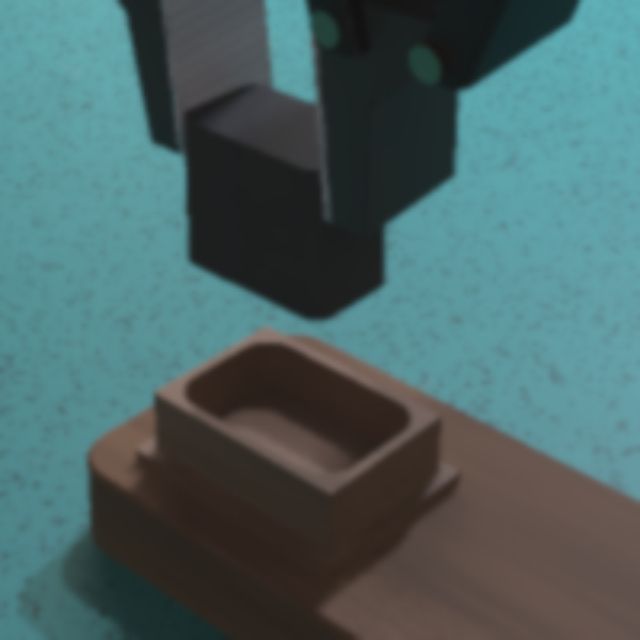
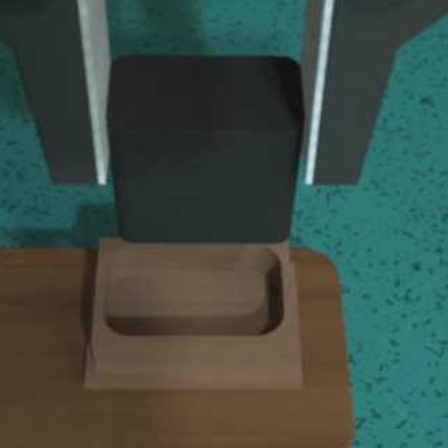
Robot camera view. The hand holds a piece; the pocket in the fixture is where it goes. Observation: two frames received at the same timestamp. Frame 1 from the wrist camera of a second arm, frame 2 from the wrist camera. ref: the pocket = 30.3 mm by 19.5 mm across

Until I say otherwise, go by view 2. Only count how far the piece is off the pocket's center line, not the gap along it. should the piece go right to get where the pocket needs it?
no
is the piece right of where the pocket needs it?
yes
